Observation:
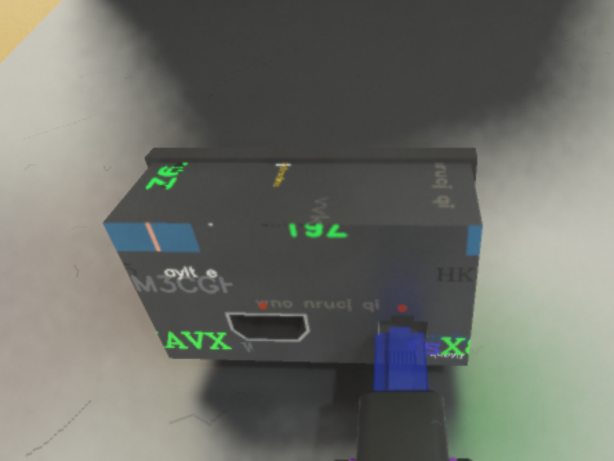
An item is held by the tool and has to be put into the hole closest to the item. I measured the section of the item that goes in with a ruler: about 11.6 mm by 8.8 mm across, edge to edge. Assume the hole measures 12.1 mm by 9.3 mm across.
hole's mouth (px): (402, 330)
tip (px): (400, 340)
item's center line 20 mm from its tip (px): (401, 430)
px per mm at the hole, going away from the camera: 2.5
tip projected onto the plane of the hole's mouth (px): (400, 334)
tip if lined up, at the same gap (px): (402, 335)
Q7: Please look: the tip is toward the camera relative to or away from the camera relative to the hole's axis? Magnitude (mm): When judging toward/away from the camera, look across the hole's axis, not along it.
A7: away, 1.9 mm
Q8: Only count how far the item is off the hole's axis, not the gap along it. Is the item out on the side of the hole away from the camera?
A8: Yes
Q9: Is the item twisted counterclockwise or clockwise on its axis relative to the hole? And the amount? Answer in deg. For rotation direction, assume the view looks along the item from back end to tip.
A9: clockwise, 0.2°
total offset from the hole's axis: 2.0 mm
